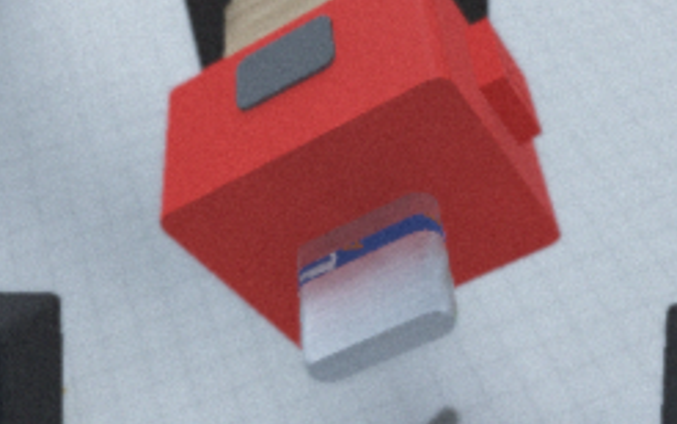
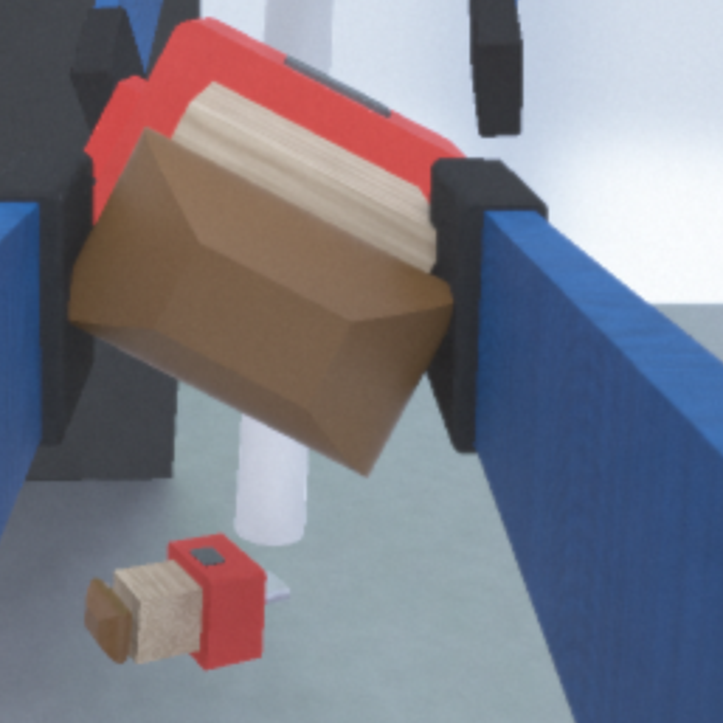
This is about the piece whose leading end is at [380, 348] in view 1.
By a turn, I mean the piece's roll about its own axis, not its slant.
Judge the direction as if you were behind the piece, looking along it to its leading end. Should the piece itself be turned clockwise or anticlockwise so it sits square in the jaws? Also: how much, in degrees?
Anticlockwise, 26°

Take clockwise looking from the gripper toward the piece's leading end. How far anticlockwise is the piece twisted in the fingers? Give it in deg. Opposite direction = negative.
-26

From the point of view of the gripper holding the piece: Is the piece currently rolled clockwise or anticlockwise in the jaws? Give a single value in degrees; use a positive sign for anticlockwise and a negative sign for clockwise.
-26
